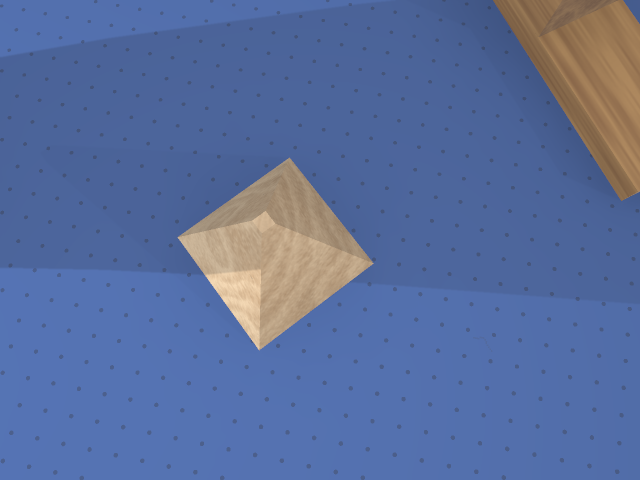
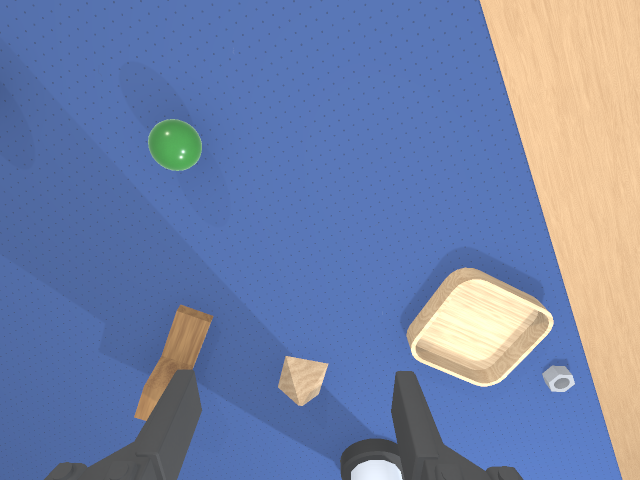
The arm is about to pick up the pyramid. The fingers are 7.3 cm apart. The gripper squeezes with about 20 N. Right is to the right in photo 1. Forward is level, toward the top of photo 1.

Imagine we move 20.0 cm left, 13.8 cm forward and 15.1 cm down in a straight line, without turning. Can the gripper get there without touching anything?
Yes.
